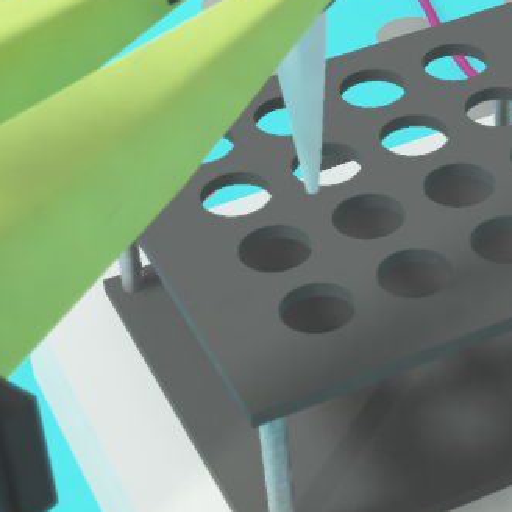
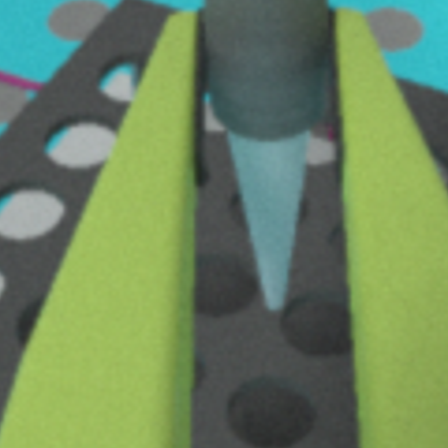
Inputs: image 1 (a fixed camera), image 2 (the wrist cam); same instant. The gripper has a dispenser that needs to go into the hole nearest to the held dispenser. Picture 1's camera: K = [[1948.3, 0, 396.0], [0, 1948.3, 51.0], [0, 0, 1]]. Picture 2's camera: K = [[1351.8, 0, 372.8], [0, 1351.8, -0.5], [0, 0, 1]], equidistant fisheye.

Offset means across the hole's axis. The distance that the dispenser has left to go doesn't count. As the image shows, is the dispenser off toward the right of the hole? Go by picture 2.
Yes
